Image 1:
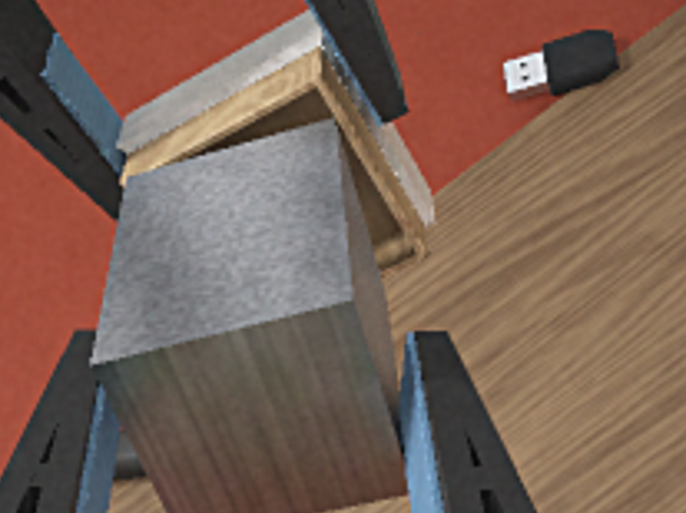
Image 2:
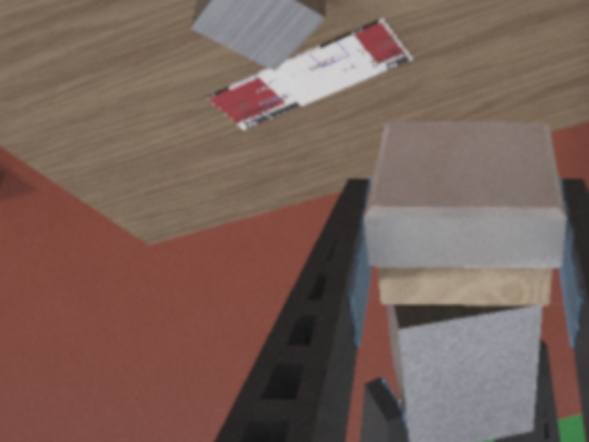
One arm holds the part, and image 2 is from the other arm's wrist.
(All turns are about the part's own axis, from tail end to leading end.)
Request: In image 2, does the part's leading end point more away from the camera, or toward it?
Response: Toward

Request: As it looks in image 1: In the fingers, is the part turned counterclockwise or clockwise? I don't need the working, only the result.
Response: Counterclockwise

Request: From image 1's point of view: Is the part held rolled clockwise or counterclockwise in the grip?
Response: Counterclockwise
